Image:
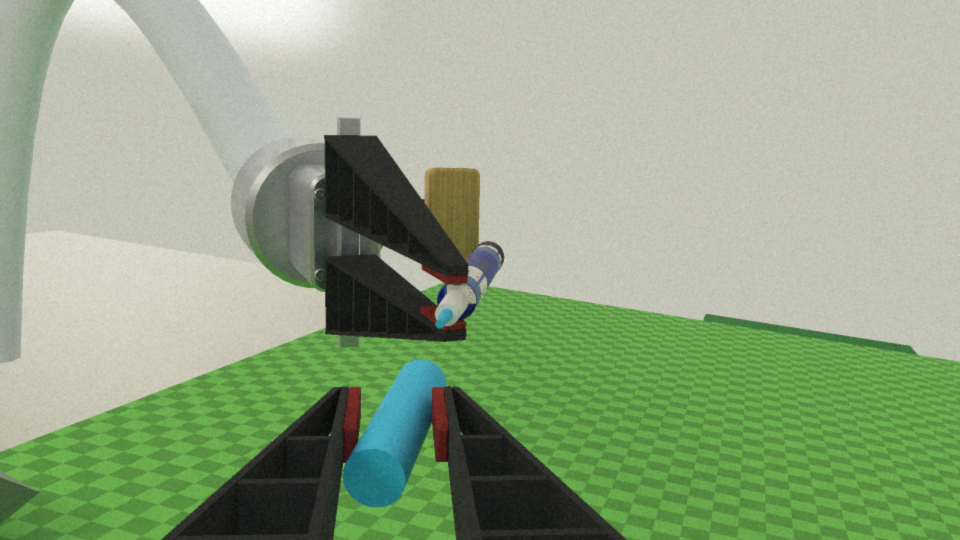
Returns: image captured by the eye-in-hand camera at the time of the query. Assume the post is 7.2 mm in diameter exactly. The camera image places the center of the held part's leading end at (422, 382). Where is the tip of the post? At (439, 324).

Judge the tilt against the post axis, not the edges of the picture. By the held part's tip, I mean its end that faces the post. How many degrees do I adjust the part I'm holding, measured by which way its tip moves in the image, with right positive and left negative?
1.5°

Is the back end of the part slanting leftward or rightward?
It slants rightward.

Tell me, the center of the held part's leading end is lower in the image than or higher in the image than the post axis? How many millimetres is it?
Lower, 5.5 mm

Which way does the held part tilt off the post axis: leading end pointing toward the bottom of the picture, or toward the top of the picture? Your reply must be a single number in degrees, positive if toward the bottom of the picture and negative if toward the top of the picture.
-2.0
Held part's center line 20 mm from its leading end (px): (404, 416)
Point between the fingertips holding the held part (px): (396, 402)
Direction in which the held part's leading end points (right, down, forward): [0.11, -0.23, 0.97]
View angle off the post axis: 18.4°
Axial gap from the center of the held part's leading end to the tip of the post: 30.5 mm
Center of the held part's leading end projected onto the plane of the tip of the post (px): (445, 344)
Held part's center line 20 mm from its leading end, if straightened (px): (402, 413)
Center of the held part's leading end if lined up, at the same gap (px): (414, 359)
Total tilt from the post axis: 2.5°
